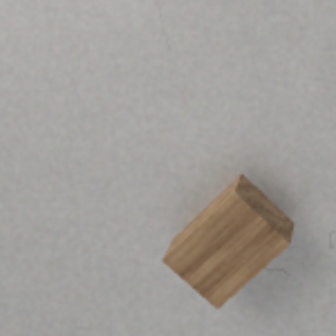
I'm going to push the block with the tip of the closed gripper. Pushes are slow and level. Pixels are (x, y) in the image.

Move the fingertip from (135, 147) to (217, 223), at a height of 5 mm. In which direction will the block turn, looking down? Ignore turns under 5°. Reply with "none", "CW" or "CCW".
none
